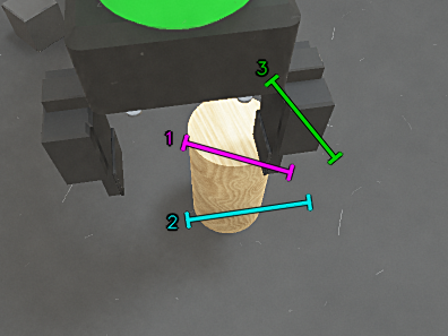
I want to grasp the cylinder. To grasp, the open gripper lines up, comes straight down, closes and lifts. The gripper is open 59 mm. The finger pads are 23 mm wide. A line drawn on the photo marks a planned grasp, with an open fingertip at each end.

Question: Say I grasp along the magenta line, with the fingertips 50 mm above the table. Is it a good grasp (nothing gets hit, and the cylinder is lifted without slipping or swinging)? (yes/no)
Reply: yes
